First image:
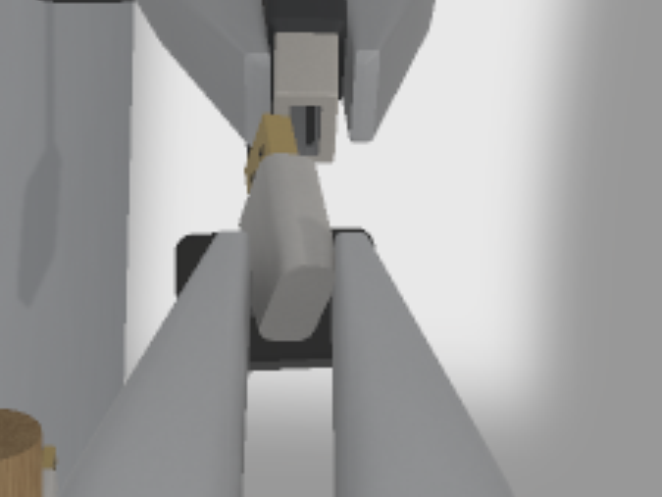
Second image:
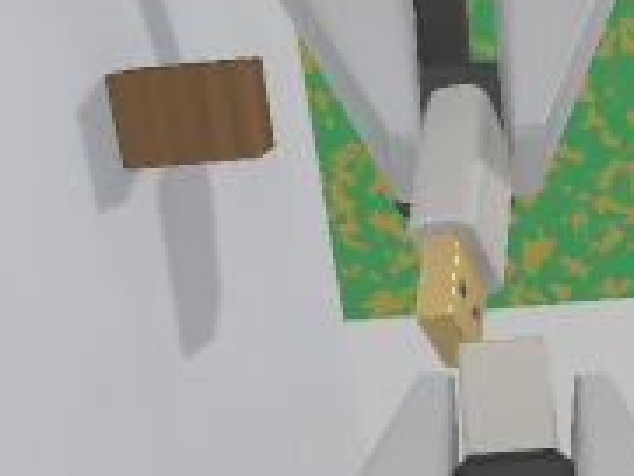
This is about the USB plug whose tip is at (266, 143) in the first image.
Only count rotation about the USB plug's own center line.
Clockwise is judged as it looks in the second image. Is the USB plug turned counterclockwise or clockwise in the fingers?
counterclockwise
